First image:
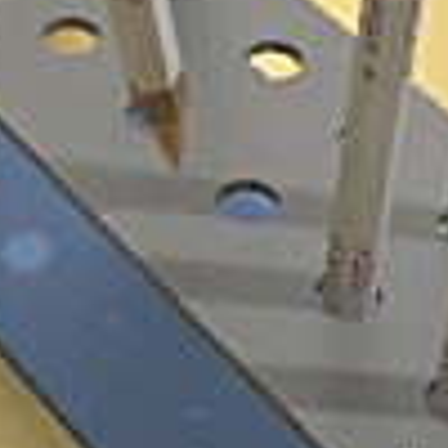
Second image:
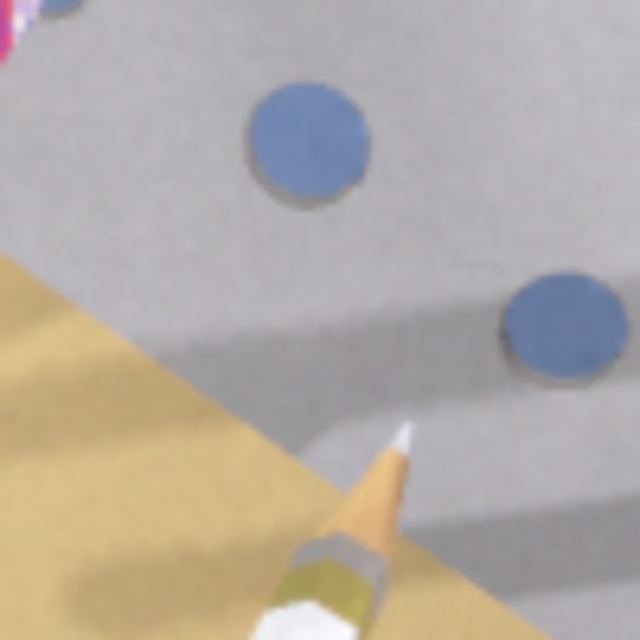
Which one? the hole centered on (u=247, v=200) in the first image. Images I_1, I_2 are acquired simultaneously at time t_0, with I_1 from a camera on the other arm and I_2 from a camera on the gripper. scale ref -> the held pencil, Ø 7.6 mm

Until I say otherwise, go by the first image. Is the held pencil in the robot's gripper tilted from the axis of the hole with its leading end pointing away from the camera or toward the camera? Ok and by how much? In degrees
away, 10°

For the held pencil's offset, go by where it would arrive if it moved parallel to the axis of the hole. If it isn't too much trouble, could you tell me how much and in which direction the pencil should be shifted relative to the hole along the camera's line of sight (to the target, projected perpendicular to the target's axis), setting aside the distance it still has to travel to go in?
1.3 mm away from the camera

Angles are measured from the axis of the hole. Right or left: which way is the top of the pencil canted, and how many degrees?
Left, 10 degrees

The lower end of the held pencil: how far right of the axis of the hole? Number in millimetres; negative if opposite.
-10.2

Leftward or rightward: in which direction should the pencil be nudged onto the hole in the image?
Rightward
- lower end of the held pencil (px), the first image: x=178, y=171
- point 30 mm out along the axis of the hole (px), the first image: x=260, y=38
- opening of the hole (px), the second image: x=562, y=335
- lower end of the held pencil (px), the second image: x=411, y=425
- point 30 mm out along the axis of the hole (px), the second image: x=478, y=561
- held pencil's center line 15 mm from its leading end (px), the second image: x=342, y=571
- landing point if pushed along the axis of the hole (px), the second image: x=428, y=383
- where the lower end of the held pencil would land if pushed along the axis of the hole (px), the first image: x=176, y=202

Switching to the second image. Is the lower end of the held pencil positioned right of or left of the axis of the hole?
left

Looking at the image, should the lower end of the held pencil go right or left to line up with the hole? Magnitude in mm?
right, 7.9 mm
